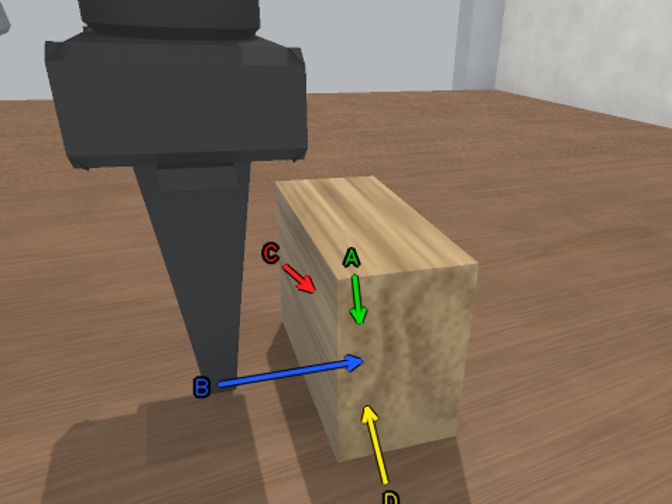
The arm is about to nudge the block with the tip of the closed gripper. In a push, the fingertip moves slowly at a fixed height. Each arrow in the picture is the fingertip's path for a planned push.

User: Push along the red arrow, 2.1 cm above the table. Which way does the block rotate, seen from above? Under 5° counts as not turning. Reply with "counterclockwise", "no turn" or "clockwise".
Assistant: no turn
